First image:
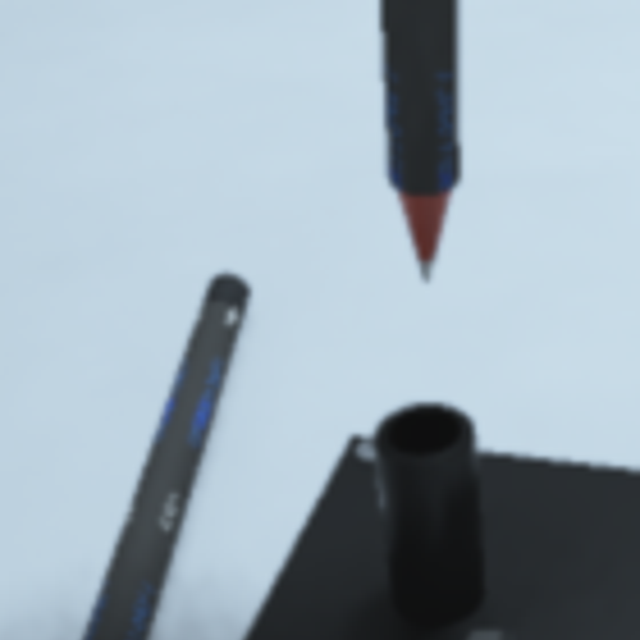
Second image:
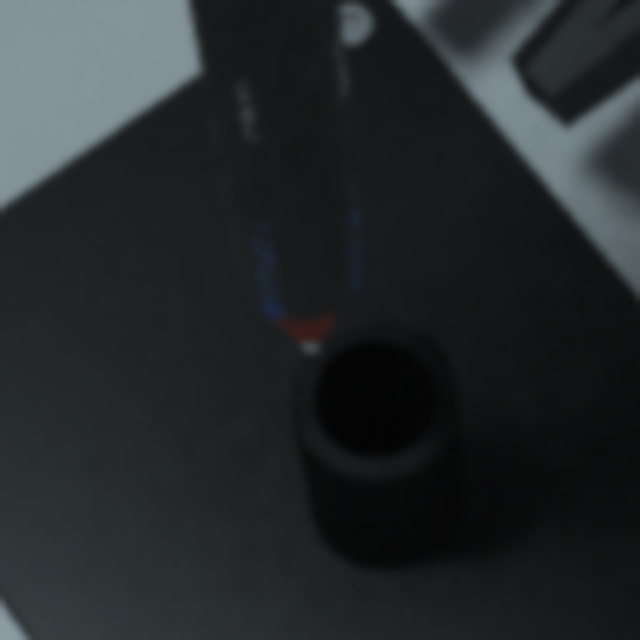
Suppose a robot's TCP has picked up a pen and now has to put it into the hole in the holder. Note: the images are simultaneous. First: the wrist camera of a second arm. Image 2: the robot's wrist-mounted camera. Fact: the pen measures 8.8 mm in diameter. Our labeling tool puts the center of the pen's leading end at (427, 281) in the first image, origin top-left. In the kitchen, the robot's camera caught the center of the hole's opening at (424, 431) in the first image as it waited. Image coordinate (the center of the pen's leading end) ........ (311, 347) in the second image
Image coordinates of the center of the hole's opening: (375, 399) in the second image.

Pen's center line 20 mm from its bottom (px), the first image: (423, 142)
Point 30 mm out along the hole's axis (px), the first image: (407, 237)
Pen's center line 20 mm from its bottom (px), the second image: (296, 235)
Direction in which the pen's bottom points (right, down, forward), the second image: [0.05, 0.42, 0.91]
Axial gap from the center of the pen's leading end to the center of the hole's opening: 20.9 mm
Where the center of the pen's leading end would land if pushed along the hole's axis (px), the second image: (324, 428)
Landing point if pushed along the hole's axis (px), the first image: (437, 410)
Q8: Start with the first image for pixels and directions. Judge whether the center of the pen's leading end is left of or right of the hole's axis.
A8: Right
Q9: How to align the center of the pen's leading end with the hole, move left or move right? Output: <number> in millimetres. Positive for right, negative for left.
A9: -2.0
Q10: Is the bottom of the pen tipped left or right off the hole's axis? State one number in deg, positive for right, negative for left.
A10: -3
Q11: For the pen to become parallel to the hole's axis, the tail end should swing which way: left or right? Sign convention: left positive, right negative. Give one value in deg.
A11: 3
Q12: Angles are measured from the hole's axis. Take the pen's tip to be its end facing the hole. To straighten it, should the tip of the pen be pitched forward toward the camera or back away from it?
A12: The tip should be pitched forward toward the camera.
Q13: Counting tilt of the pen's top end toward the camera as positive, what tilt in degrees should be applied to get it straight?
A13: -3°
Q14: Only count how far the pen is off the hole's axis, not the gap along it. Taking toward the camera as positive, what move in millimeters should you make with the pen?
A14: 4.4 mm
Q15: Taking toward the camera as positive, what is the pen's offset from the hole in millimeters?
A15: -4.4 mm
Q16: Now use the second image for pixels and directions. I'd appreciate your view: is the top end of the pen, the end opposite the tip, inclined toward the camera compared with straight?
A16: No
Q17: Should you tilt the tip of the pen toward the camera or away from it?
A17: away
